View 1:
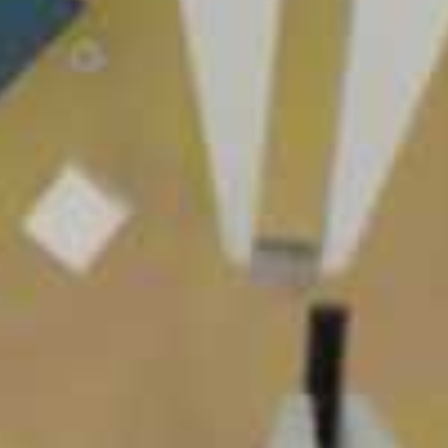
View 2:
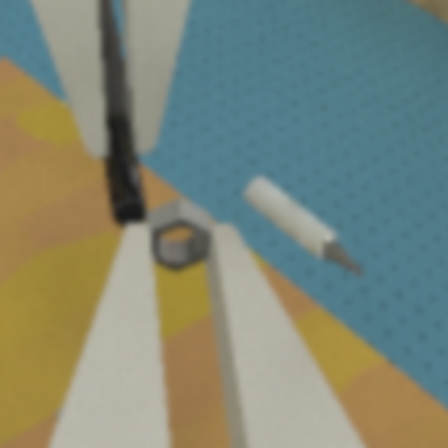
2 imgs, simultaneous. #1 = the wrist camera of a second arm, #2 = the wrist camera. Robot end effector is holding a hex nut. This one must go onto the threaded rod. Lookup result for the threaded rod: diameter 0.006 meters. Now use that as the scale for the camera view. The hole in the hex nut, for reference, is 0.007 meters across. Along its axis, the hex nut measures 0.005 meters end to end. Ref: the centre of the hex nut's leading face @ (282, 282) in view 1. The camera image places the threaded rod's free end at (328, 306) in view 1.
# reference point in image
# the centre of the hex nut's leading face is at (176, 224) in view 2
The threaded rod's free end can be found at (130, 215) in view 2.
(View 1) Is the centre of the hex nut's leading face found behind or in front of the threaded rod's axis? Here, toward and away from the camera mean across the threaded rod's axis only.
In front
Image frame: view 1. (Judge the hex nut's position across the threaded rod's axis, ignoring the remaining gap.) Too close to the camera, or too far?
Too close.
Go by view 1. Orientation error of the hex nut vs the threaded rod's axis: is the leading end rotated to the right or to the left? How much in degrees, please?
4 degrees left
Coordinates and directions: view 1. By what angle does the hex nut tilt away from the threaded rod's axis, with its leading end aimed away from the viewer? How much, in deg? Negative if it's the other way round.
2
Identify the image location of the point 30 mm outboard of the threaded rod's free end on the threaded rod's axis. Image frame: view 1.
(342, 93)
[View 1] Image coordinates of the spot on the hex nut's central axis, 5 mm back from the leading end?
(286, 248)
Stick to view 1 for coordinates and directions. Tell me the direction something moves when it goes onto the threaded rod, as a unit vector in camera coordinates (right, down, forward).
[-0.03, 0.94, 0.35]
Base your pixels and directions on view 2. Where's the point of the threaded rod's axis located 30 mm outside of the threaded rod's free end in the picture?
(154, 364)
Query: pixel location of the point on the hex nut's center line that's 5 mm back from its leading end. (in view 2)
(178, 245)
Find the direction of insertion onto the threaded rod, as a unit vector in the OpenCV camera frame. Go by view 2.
[-0.07, -0.67, 0.74]
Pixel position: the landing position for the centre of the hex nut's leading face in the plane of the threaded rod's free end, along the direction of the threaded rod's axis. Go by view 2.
(172, 208)
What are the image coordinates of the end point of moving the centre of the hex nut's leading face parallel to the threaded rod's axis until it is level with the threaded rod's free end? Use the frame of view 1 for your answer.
(281, 306)
